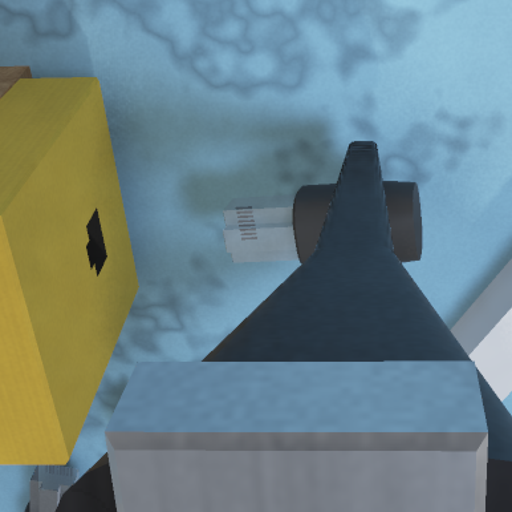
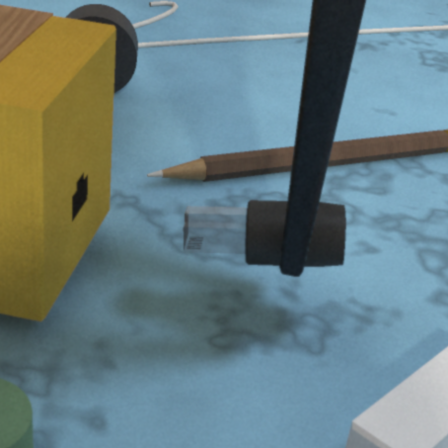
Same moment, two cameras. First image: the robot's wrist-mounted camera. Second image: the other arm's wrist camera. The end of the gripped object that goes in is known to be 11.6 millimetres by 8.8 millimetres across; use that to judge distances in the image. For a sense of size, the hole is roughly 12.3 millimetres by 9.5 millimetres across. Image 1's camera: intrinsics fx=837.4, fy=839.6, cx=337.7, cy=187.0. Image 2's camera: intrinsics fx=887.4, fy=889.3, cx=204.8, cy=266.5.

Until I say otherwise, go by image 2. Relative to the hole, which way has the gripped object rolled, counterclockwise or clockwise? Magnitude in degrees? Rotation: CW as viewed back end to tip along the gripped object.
9° clockwise

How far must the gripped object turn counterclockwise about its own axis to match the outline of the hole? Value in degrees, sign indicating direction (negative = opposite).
+9

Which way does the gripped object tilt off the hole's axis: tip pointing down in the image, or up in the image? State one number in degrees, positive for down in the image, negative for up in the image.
+9

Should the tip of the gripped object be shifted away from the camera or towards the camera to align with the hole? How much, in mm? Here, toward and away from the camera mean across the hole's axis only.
2.1 mm towards

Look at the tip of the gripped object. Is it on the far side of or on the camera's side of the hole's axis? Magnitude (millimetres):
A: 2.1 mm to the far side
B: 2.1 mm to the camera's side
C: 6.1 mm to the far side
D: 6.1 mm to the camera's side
A

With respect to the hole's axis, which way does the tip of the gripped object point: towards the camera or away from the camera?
Towards

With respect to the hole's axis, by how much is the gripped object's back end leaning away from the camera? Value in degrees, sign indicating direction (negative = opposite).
+2
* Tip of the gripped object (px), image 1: (231, 230)
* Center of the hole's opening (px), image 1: (97, 242)
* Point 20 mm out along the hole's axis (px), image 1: (194, 241)
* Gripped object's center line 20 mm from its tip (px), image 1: (326, 225)
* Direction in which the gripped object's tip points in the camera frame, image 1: [-0.98, 0.06, 0.20]
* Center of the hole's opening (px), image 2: (80, 197)
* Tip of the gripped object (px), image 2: (185, 230)
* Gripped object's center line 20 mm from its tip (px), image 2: (267, 232)
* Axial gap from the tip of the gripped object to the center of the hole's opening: 27.2 mm
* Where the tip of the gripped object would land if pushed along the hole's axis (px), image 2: (80, 210)
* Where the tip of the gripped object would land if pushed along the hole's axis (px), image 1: (102, 231)

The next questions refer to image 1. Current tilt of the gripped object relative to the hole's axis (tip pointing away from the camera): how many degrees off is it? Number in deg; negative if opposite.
+9

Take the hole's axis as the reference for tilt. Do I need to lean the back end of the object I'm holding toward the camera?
No.

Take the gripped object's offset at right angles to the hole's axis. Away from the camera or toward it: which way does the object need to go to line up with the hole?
toward
